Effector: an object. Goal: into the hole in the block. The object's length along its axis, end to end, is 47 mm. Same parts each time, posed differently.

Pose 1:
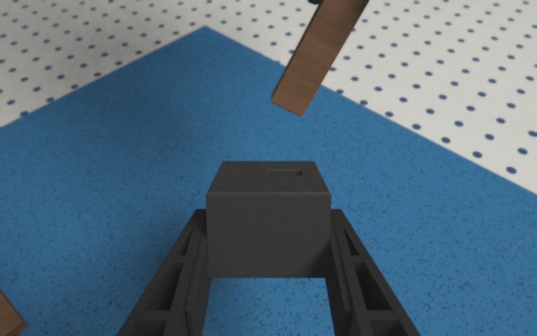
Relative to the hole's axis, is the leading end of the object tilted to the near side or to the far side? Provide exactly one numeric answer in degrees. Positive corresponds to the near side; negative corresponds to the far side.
-14

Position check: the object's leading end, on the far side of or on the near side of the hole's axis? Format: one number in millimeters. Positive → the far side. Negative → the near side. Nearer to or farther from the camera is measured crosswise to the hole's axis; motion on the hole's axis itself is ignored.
-4.9

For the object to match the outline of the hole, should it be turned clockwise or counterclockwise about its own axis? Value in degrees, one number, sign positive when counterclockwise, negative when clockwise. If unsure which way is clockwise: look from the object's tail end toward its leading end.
-1
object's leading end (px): (286, 106)
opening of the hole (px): (284, 172)
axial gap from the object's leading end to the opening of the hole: 20.9 mm

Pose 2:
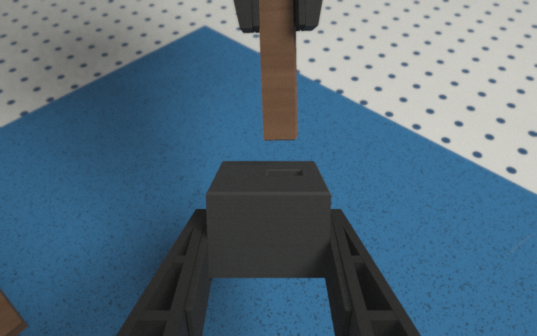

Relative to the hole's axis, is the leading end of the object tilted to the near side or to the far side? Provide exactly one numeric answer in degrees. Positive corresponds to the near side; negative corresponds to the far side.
0

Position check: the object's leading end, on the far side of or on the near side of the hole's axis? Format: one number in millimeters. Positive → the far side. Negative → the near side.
+2.4

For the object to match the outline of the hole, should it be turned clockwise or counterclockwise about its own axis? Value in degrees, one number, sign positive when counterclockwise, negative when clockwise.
+10
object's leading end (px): (280, 138)
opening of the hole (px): (284, 172)
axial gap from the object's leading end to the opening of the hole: 10.2 mm

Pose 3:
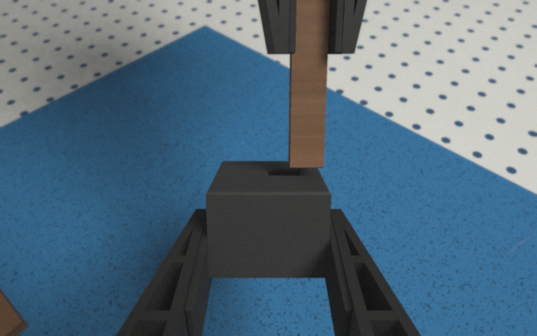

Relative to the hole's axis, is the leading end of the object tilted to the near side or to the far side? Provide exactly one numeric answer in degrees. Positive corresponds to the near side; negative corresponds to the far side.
0

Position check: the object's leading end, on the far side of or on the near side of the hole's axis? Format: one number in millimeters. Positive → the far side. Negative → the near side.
-3.7

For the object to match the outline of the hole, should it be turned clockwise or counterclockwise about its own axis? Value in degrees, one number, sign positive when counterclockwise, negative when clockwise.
-2
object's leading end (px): (305, 165)
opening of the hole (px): (284, 172)
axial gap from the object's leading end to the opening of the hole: 3.1 mm

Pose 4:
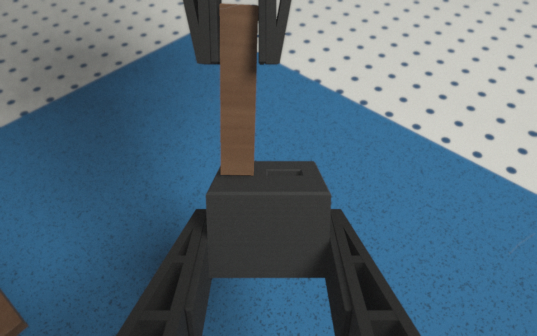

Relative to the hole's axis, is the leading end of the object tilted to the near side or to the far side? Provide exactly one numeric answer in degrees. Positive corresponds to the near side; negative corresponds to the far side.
-8

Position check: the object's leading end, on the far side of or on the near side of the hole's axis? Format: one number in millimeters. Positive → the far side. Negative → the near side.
-1.9

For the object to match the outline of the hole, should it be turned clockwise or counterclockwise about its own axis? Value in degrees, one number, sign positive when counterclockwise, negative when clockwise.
-2
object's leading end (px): (237, 171)
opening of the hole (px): (284, 172)
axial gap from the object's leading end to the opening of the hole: 0.7 mm

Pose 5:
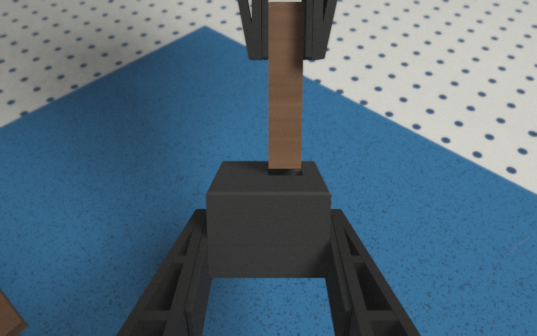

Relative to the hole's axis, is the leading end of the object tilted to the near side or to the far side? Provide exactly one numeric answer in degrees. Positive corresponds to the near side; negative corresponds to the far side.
0

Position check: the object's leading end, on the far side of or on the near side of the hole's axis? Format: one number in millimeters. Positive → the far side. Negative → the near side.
0.0

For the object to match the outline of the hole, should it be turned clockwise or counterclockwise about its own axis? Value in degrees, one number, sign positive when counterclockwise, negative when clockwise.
0
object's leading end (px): (284, 166)
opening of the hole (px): (284, 172)
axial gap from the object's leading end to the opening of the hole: 1.7 mm

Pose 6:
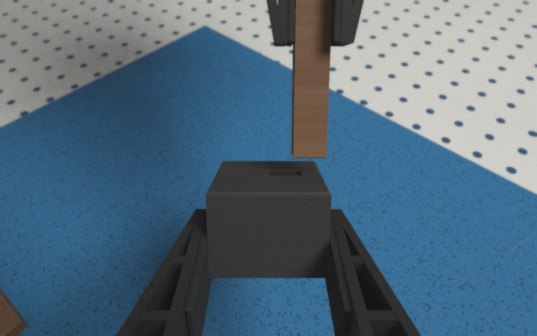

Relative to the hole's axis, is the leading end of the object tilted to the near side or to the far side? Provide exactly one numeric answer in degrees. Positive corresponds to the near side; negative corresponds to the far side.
0

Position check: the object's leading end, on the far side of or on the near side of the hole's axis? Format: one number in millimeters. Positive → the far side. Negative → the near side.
-1.6

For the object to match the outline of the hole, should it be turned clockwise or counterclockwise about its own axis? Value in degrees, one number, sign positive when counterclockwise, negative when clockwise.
-2
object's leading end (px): (308, 155)
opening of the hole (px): (284, 172)
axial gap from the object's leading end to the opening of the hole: 5.7 mm

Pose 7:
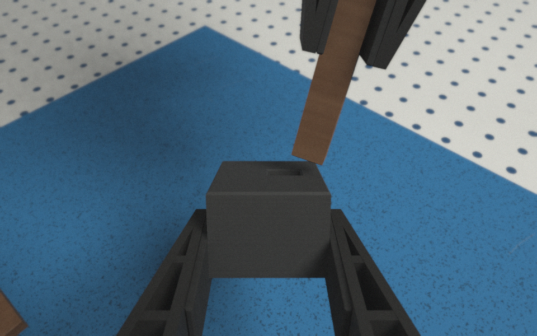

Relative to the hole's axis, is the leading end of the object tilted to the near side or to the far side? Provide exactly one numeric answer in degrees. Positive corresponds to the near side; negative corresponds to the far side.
-15

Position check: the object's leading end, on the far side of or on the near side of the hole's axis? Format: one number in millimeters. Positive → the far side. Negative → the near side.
-0.1

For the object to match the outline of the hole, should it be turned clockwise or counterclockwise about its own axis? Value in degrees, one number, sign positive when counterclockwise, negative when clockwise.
+17
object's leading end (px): (308, 156)
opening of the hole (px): (284, 172)
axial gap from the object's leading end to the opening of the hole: 5.1 mm
